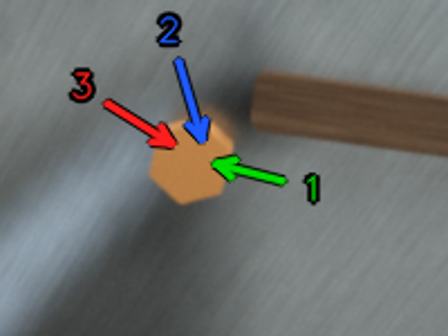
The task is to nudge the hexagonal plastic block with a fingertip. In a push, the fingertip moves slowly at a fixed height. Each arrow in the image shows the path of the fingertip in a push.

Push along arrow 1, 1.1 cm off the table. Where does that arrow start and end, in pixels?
From (282, 181) to (216, 164)

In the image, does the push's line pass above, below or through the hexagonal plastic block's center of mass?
Through it

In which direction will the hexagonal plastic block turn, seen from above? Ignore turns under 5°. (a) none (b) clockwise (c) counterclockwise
a
